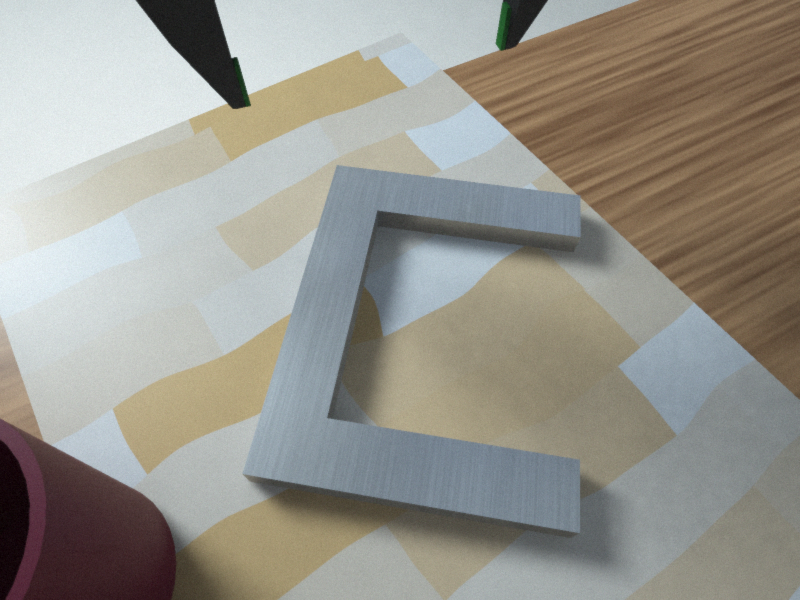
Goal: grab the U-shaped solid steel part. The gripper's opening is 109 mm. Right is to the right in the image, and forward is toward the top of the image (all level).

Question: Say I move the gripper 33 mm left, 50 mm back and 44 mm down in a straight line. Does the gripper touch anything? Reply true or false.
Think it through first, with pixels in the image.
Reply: Path of the gripper's tip: (378, 74) to (305, 232)
Height above the table: 66 mm to 22 mm
Nothing is in the way.
Answer: false
